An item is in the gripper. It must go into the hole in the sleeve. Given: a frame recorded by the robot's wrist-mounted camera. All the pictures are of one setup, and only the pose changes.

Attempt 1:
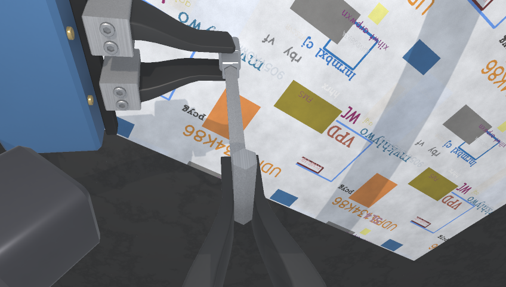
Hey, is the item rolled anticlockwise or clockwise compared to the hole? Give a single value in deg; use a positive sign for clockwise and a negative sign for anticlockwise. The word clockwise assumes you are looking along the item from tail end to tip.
0
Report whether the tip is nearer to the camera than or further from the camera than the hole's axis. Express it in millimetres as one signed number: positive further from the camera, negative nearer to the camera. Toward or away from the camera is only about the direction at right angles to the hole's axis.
0
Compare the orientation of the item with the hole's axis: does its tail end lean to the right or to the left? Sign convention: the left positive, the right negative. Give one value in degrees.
0
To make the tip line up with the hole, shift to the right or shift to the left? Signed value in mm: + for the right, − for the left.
0
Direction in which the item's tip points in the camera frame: [-0.10, -0.75, 0.65]
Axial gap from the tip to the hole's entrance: 0 mm

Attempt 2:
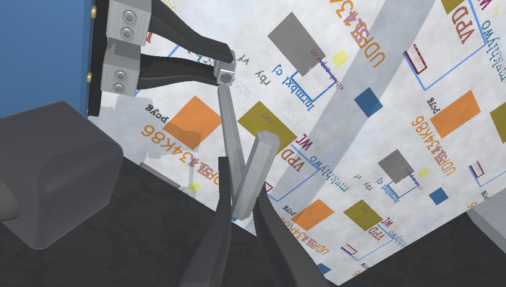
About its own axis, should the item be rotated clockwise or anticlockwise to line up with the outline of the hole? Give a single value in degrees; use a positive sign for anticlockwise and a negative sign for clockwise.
0
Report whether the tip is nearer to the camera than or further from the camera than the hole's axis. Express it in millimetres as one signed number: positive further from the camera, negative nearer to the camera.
-2
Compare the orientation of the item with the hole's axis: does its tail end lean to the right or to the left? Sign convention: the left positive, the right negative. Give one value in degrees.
-3
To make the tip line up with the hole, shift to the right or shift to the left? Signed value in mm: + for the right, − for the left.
2
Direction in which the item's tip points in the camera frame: [-0.16, -0.63, 0.76]
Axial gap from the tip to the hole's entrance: 13 mm

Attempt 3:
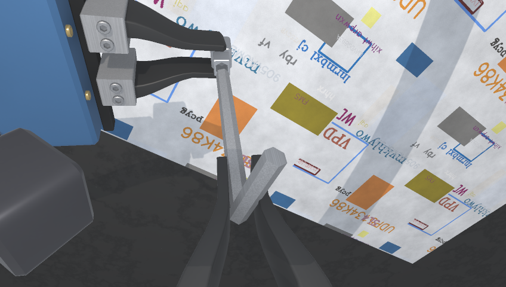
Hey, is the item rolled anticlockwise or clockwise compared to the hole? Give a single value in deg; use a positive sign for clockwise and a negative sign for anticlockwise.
19
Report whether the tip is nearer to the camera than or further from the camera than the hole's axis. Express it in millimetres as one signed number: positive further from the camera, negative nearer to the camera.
-2
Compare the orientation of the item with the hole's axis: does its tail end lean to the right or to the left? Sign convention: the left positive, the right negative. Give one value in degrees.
-3
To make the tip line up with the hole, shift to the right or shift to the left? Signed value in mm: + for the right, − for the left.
0
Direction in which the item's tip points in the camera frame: [-0.15, -0.73, 0.66]
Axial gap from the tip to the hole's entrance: 8 mm

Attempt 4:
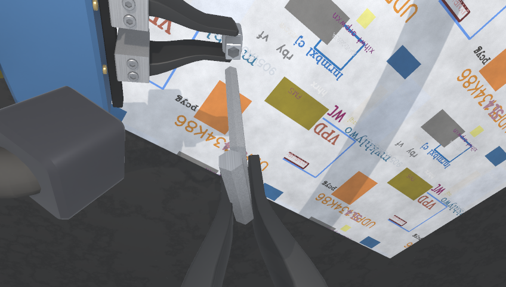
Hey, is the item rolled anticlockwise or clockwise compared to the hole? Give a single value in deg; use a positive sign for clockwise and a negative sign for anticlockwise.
-12
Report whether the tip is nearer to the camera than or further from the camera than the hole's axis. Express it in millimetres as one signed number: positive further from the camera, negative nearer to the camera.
-2
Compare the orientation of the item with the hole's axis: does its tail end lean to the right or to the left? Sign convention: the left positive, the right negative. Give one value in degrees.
0
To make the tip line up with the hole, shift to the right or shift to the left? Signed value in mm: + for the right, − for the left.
2
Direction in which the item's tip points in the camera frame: [-0.10, -0.75, 0.65]
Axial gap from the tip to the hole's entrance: 22 mm

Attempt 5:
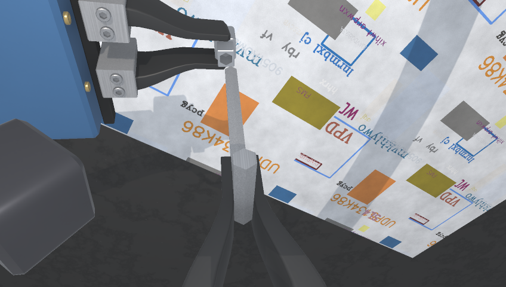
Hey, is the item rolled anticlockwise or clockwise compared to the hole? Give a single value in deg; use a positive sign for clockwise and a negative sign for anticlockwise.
0
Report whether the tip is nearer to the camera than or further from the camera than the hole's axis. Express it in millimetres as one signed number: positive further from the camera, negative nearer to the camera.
3
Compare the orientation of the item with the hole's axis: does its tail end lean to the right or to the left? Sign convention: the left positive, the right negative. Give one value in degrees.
0
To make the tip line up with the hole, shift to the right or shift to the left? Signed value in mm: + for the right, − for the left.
-2
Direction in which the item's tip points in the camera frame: [-0.10, -0.75, 0.65]
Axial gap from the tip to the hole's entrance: 7 mm

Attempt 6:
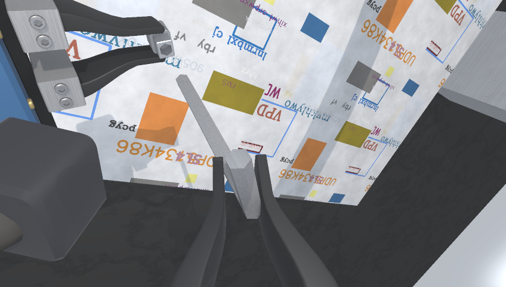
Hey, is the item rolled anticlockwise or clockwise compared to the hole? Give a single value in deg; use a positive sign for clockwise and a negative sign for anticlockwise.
-10
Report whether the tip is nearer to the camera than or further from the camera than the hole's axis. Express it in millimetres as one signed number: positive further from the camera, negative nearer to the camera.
2
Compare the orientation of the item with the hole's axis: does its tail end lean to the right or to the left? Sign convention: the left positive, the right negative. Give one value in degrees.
1
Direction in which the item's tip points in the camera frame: [-0.45, -0.67, 0.59]
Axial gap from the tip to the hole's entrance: 29 mm

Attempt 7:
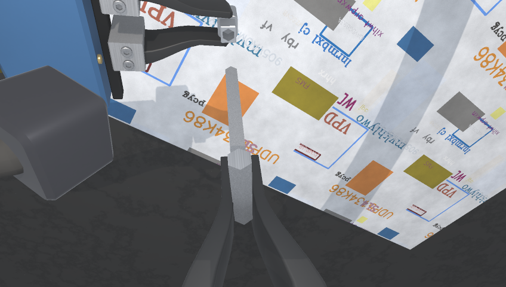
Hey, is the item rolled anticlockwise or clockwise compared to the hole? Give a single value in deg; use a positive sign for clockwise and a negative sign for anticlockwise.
-3
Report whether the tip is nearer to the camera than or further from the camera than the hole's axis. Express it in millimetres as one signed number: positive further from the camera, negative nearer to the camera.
6
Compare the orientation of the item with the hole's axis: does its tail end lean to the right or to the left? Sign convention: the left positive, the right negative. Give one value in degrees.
0
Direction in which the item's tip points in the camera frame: [-0.10, -0.75, 0.65]
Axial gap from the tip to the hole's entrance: 26 mm

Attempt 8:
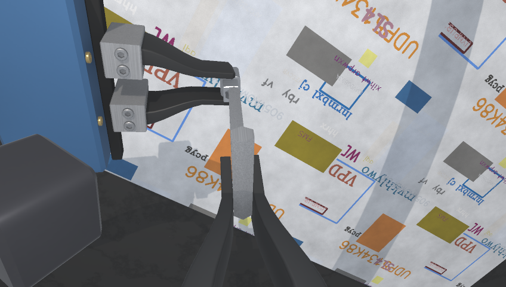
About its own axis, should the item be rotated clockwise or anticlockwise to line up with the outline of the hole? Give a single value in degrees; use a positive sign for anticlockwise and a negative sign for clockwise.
0
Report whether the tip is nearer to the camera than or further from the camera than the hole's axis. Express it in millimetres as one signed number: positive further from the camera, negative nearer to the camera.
-3
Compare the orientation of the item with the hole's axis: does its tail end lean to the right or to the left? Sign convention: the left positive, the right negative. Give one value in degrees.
1
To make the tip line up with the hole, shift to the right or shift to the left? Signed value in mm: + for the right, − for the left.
-2
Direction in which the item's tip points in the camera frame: [-0.09, -0.60, 0.79]
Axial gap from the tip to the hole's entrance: 2 mm
